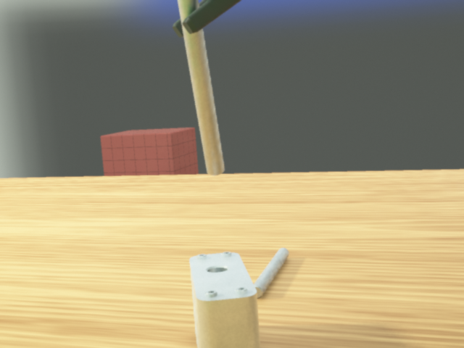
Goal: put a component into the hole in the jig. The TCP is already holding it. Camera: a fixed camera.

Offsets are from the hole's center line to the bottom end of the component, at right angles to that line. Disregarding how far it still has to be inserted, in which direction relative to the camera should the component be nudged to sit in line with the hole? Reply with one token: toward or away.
away

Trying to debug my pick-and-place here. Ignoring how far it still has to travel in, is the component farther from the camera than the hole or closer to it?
Closer

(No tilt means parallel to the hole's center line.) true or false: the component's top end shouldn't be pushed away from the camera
false

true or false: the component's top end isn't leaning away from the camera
true

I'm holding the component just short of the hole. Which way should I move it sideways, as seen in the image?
Left.

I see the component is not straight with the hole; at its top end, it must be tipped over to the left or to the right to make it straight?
It must be tipped to the right.

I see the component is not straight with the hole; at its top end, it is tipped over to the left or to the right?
It is tipped to the left.
